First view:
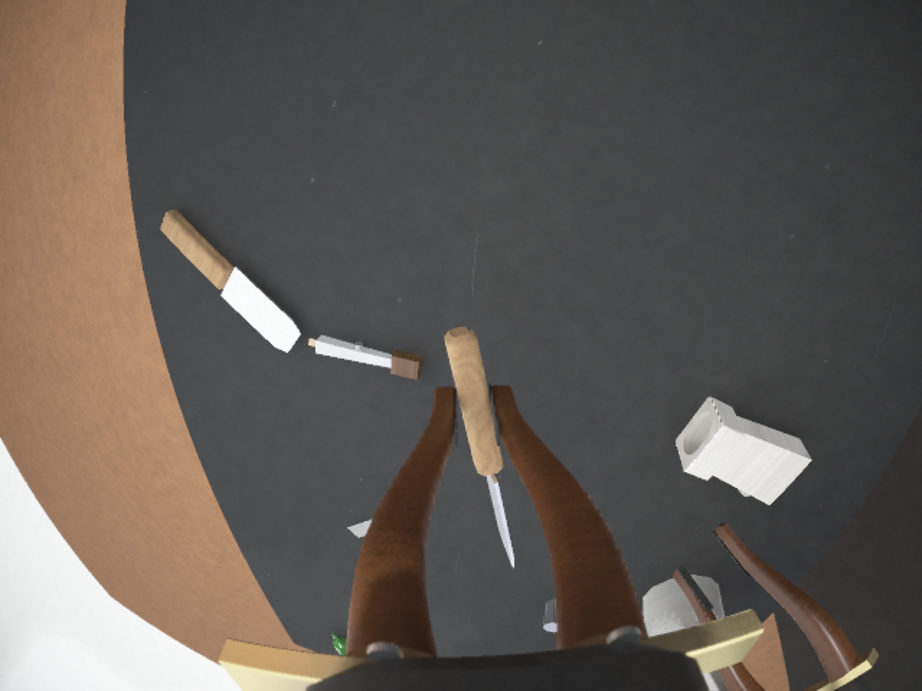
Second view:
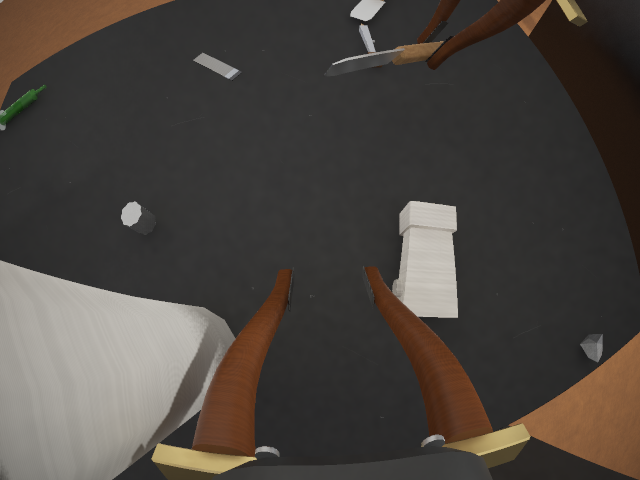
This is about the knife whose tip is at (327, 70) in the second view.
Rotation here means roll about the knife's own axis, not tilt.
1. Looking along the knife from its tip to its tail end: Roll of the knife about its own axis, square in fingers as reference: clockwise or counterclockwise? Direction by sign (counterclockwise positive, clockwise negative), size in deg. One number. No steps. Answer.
-9
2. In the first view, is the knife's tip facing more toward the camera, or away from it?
away
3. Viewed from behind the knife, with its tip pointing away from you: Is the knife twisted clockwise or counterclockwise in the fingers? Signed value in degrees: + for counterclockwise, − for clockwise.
9
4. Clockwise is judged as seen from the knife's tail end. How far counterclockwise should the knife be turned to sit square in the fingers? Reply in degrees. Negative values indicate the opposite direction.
-9
